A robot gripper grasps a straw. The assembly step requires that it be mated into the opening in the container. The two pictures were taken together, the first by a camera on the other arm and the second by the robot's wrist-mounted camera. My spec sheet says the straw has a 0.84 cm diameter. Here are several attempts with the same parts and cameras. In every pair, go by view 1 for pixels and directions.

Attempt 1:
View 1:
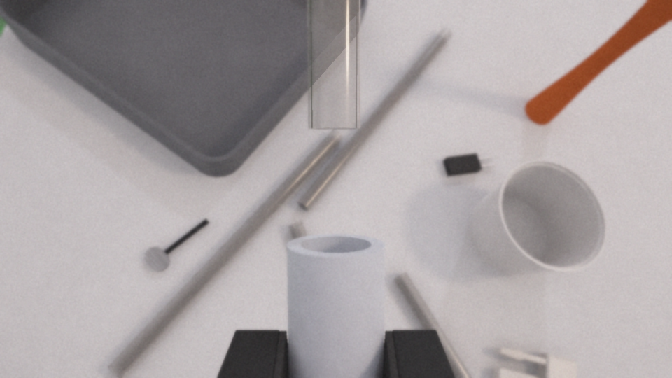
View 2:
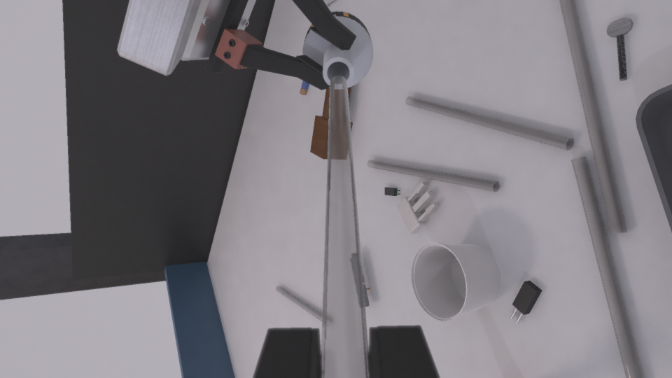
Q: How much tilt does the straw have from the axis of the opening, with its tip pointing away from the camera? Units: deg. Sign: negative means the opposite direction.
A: 0

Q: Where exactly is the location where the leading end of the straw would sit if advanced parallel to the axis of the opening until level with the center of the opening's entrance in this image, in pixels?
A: [334, 244]

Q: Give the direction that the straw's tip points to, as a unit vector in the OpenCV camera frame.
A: [0.00, 0.99, 0.11]

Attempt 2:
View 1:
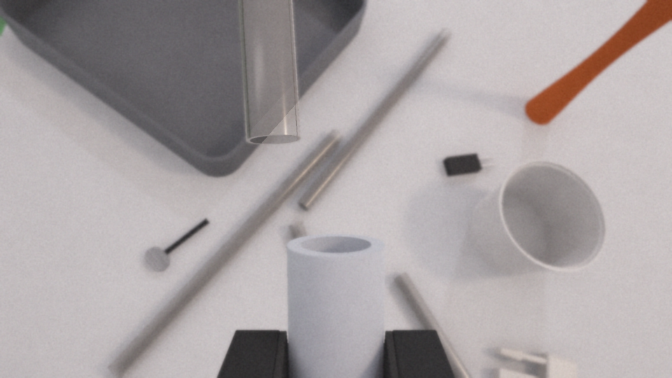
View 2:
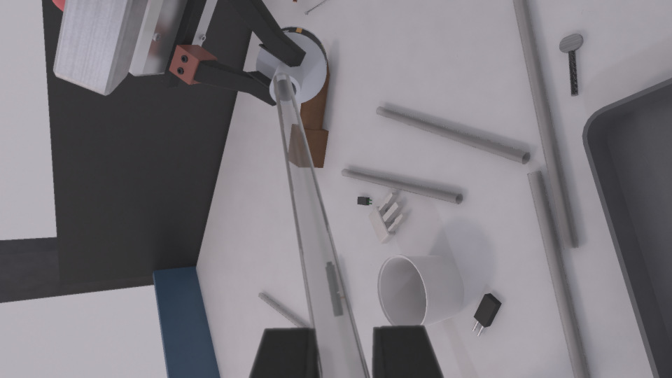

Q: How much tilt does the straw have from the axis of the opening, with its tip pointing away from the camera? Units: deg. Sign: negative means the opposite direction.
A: -9

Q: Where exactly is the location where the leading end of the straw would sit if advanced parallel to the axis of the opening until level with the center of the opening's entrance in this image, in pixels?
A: [275, 249]

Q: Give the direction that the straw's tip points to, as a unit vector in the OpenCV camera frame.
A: [0.07, 1.00, -0.05]

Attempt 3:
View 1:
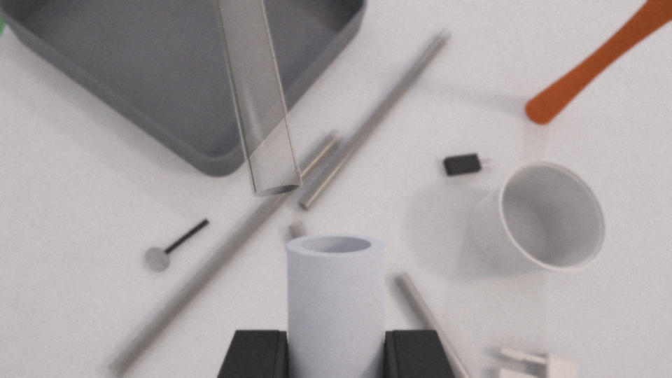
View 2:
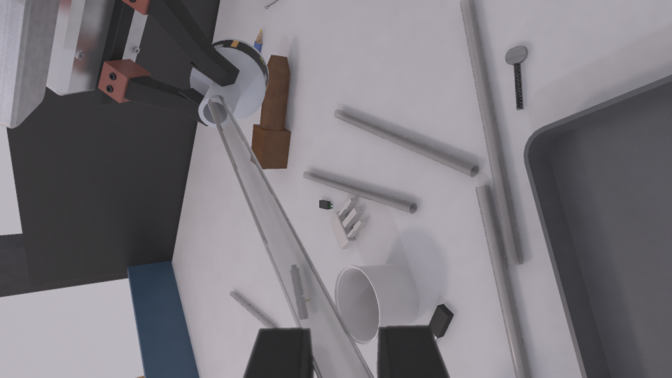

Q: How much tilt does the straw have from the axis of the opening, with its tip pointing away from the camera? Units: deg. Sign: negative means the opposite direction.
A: -16

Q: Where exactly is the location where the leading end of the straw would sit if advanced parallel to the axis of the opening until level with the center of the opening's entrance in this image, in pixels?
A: [278, 244]

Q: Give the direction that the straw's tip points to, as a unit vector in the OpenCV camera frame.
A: [0.22, 0.96, -0.15]
